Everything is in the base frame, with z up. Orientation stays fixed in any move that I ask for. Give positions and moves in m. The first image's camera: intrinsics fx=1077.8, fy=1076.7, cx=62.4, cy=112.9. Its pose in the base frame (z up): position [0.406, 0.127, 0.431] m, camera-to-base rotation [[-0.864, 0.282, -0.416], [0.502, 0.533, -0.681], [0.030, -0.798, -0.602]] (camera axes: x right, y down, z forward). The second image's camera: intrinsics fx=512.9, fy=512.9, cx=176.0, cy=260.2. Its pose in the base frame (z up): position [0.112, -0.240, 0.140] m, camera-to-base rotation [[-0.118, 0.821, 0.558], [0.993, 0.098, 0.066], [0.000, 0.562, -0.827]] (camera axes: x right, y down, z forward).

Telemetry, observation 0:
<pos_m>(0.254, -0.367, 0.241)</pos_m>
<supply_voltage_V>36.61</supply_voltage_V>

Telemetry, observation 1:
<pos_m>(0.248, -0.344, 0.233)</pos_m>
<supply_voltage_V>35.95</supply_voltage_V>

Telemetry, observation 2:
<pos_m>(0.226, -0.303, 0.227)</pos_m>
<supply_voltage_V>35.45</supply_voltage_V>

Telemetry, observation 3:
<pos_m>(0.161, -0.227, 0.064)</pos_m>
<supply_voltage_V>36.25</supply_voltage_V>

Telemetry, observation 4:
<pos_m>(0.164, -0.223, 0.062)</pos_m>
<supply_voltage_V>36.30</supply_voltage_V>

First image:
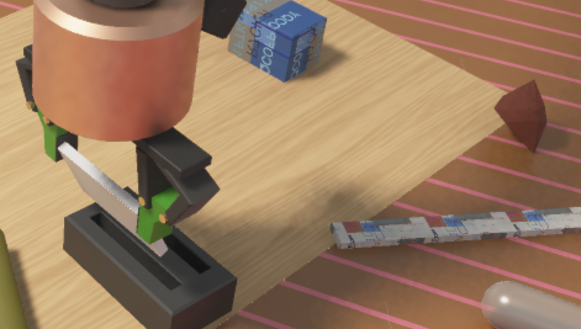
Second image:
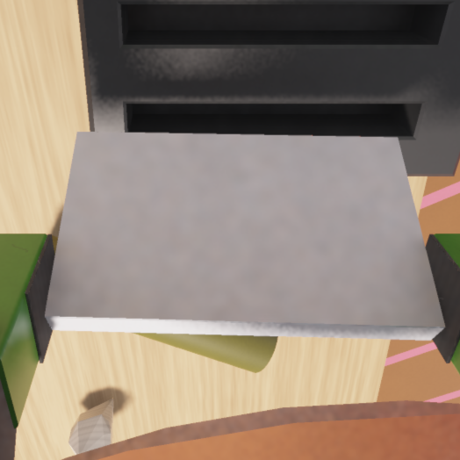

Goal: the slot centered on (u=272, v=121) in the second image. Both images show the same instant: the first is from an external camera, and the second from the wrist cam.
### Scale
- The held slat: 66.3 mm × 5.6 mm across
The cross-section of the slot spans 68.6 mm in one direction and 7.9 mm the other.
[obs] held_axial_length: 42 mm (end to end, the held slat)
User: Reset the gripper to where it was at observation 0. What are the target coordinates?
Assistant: (0.254, -0.367, 0.241)
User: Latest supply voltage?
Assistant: 36.30 V
